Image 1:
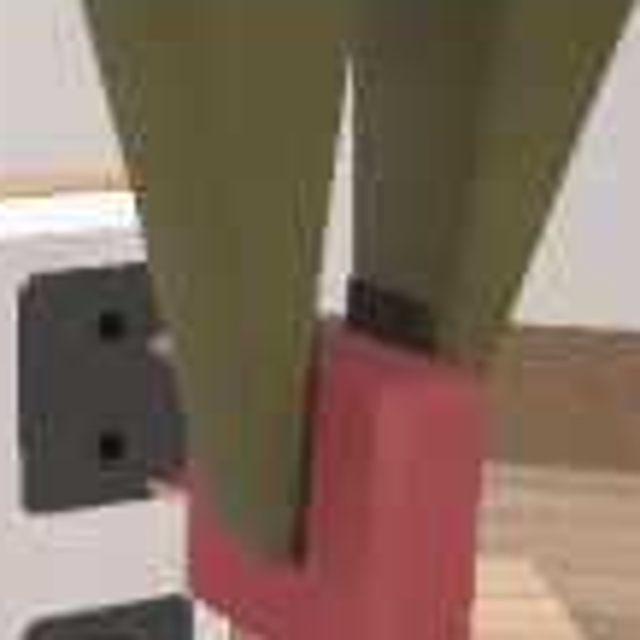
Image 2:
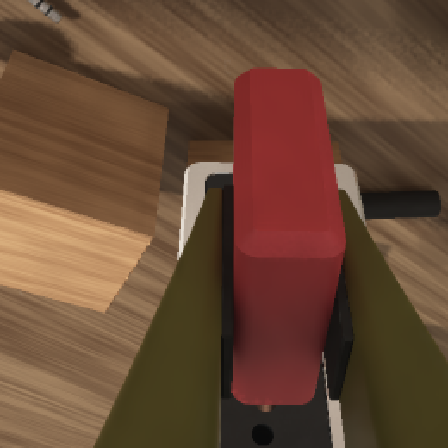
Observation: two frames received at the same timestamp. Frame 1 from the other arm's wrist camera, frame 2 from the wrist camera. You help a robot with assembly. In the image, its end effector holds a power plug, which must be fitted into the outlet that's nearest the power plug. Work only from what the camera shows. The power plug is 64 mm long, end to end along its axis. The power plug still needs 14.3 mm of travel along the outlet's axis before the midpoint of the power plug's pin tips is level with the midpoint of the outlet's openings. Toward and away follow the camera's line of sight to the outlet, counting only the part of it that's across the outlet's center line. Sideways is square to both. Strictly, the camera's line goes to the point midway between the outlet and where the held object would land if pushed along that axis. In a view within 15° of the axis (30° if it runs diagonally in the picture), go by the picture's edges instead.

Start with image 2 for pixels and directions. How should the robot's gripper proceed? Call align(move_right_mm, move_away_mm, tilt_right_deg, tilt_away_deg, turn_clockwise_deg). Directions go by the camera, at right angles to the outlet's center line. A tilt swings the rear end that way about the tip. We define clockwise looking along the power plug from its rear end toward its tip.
align(0.0, -0.3, 0, 0, 0)
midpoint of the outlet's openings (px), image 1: (110, 387)
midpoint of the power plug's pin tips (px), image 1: (157, 413)
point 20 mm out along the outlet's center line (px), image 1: (177, 421)
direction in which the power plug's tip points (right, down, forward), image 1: [-0.39, -0.21, 0.90]
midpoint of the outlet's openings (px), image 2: (261, 393)
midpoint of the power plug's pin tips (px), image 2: (264, 360)
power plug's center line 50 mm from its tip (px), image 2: (278, 202)
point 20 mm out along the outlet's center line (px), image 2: (265, 348)
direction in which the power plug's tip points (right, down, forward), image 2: [0.00, 0.72, 0.70]
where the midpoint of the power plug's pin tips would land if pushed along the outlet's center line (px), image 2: (261, 392)
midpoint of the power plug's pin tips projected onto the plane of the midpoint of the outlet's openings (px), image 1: (110, 389)
